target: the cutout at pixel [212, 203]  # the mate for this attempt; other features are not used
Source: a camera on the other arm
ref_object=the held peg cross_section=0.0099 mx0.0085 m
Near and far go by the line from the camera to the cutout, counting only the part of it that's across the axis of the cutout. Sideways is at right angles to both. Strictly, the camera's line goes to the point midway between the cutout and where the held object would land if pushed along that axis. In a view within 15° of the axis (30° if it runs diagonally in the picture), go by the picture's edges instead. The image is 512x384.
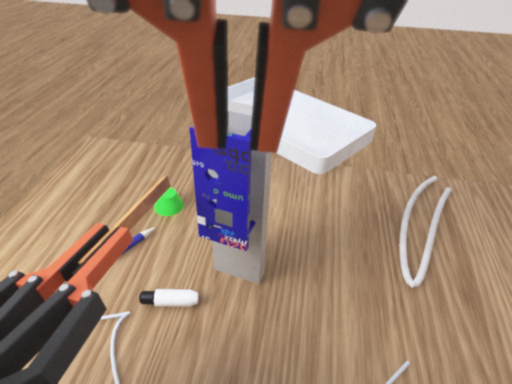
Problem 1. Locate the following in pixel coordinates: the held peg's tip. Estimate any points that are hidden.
(166, 180)
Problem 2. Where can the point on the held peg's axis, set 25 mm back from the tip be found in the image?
(146, 200)
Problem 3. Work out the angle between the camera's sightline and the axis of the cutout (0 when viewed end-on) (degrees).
48
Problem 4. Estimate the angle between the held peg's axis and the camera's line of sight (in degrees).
49
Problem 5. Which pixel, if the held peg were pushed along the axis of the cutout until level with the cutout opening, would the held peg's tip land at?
(170, 175)
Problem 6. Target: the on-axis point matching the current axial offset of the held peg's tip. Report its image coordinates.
(208, 208)
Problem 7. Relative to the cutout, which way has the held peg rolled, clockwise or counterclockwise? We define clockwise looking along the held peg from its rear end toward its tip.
counterclockwise
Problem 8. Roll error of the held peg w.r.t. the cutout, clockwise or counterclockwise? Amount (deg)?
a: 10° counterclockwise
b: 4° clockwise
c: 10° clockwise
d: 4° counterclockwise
a
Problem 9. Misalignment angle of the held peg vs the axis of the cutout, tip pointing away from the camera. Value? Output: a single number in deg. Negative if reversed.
0
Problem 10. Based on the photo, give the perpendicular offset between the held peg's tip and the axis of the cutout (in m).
0.0374
